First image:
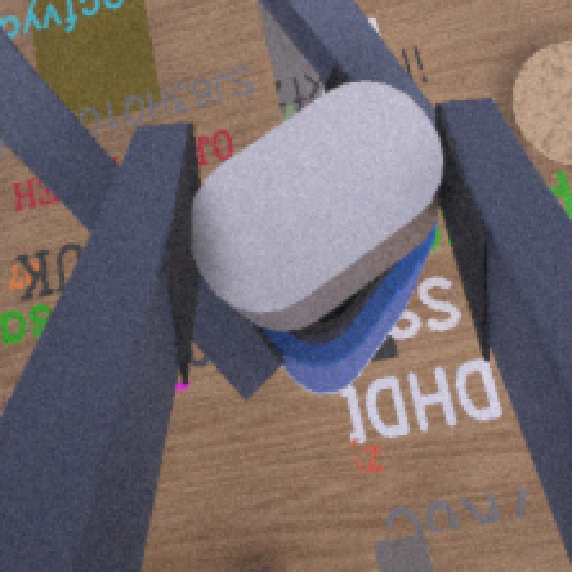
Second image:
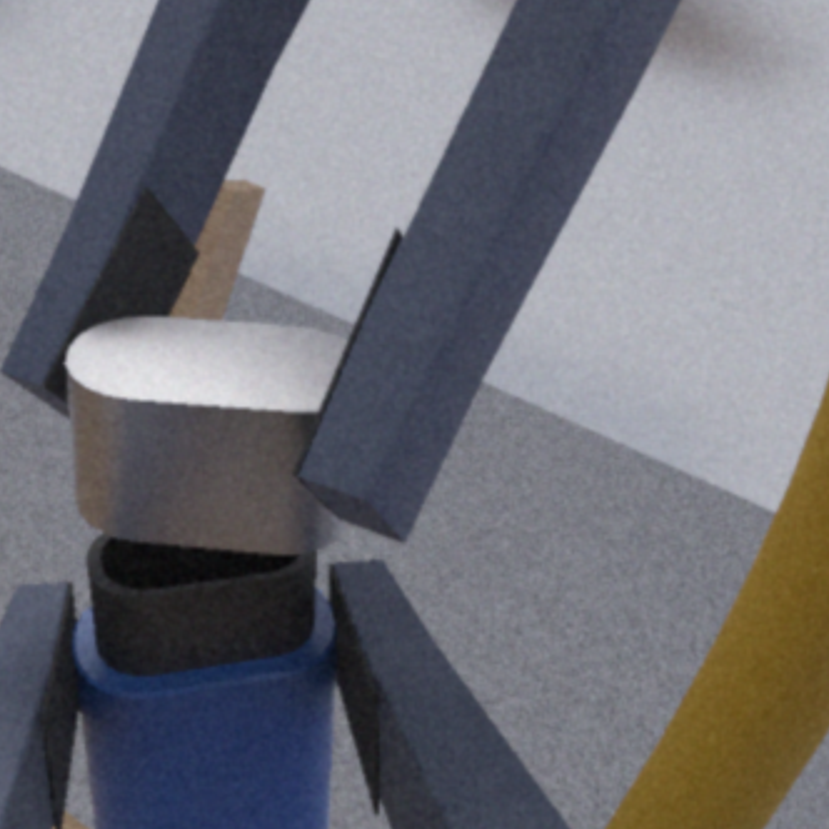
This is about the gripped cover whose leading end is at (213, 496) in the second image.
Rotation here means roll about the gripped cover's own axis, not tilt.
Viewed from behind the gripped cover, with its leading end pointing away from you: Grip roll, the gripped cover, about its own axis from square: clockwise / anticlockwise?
anticlockwise
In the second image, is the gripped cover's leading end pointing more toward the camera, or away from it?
away
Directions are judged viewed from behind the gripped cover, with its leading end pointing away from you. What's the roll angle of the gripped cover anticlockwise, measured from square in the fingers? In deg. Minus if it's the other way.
+29
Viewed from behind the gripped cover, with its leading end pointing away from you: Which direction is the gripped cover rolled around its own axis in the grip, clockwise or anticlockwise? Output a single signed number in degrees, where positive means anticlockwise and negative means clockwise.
+29
